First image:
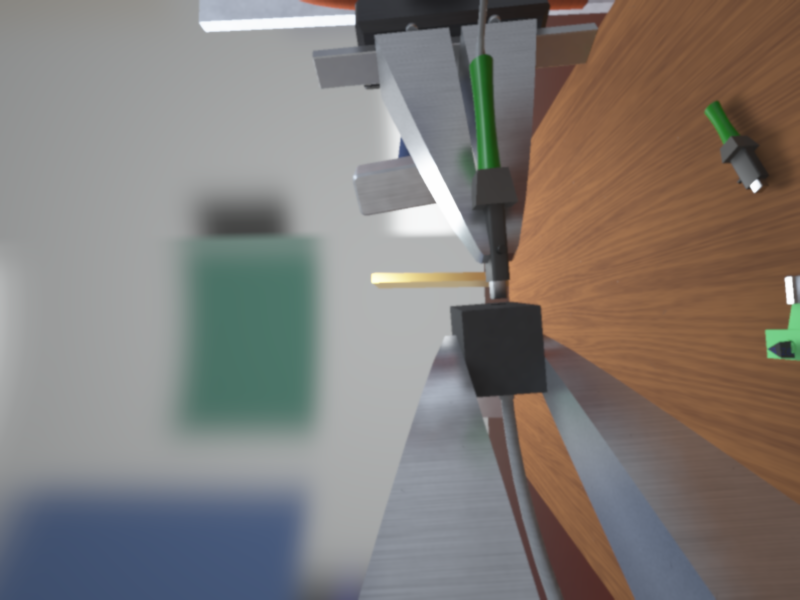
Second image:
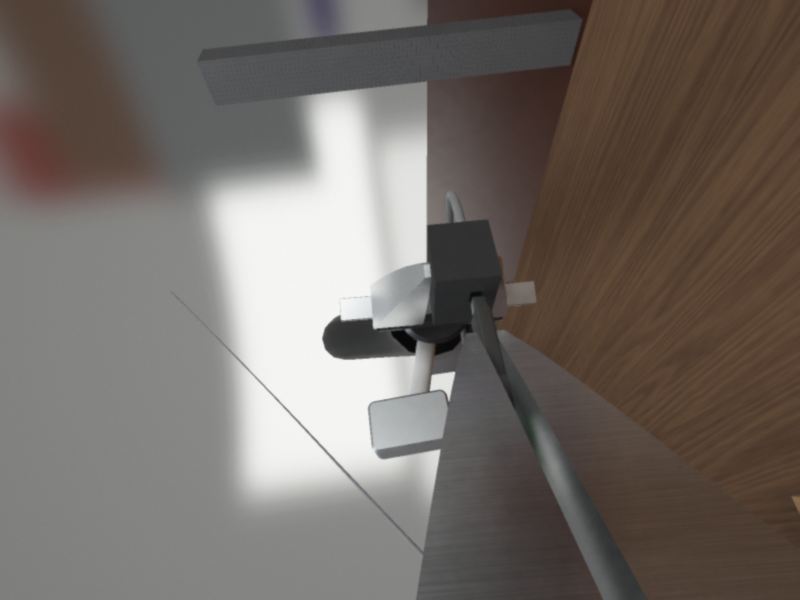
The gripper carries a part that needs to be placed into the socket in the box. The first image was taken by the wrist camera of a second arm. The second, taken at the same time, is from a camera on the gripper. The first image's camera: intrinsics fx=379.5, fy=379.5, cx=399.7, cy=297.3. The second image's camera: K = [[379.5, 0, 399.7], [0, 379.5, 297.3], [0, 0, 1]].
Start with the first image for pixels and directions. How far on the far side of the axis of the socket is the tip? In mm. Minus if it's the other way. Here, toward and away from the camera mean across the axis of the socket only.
0.1
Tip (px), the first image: [499, 298]
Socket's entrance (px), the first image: [499, 304]
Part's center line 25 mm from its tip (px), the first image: [492, 215]
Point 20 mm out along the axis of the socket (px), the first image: [494, 237]
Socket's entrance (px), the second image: [476, 296]
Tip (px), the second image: [477, 300]
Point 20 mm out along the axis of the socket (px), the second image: [488, 354]
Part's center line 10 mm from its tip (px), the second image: [483, 328]
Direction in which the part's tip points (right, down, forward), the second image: [-0.07, -0.84, 0.53]
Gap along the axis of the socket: 1.7 mm
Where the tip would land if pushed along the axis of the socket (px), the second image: [476, 296]
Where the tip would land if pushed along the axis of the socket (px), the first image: [499, 304]
